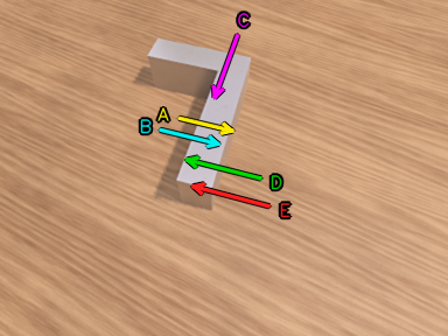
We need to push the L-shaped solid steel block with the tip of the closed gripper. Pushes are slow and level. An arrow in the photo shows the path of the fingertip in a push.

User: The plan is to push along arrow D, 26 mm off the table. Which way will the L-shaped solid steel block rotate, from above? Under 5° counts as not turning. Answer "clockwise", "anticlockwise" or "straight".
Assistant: clockwise
